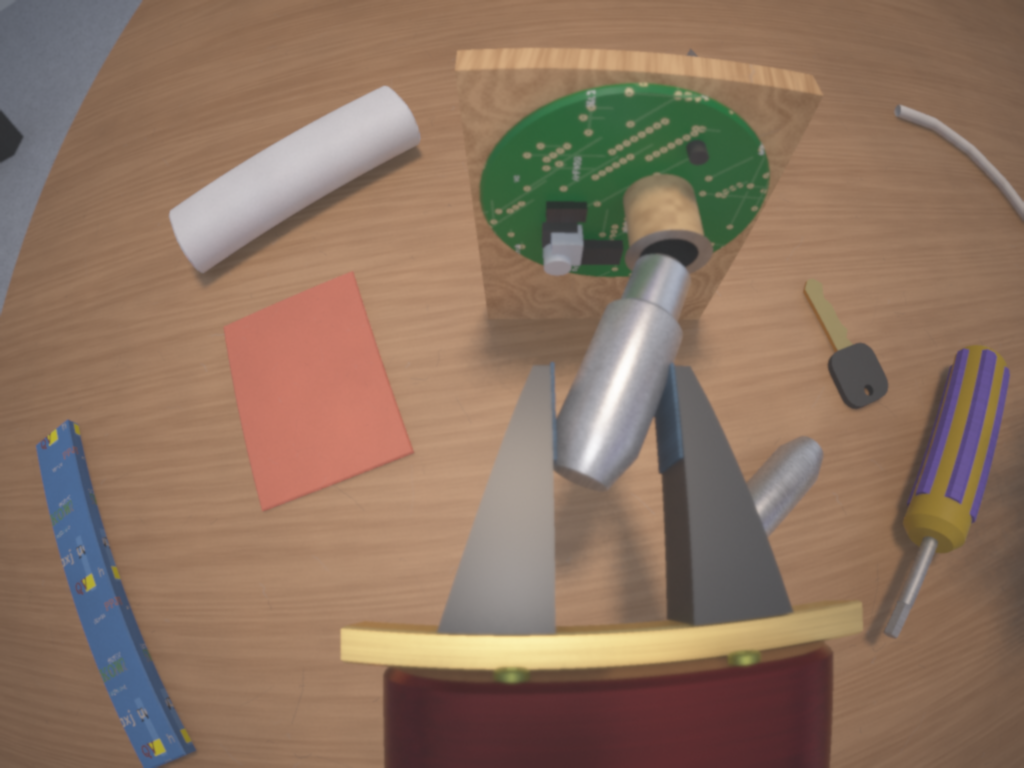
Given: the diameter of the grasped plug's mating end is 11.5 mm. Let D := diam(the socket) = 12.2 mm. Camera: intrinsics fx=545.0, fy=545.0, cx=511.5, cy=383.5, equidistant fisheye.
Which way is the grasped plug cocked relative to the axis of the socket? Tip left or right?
right
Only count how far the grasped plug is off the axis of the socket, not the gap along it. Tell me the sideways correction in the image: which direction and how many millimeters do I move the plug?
Right, 1.1 mm
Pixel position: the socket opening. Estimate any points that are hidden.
(669, 255)
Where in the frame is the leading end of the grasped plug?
(665, 267)
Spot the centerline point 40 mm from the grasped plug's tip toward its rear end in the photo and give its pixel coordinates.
(591, 451)
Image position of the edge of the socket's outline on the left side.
(639, 260)
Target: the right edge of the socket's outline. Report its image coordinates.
(698, 251)
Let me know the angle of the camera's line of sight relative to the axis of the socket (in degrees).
57.1 degrees
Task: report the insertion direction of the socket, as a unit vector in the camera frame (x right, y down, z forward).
[0.00, -0.94, 0.35]
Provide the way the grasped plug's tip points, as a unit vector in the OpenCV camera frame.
[0.42, -0.85, 0.32]
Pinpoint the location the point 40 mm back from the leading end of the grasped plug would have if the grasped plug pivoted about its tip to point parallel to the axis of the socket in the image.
(689, 470)
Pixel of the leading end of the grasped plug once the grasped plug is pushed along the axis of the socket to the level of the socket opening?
(663, 255)
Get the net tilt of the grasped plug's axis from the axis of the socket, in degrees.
24.9 degrees
